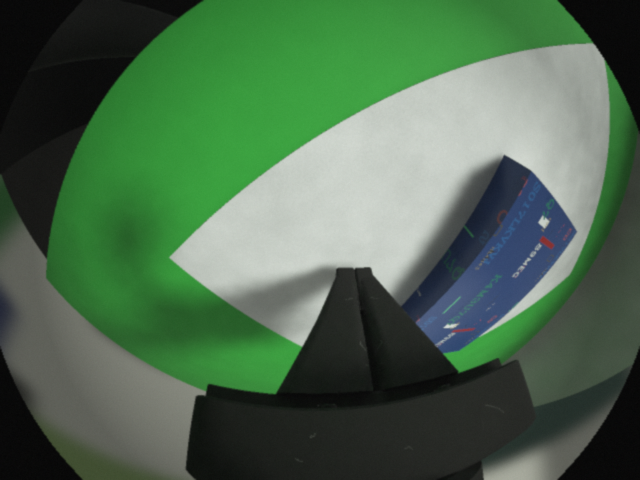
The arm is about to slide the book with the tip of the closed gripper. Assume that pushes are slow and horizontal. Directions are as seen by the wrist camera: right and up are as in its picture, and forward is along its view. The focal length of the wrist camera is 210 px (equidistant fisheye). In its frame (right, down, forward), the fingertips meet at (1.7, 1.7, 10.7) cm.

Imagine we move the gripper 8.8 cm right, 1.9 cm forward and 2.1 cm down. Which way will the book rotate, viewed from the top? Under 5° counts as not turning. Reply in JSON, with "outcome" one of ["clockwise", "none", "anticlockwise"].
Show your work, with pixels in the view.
The push goes from (353, 272) to (463, 291).
In the view, it goes mostly right.
The center of mass is at (481, 295).
The push's line passes through the center of mass.
Pushing right, through the center of mass, slides it with almost no turn.
Answer: {"outcome": "none"}
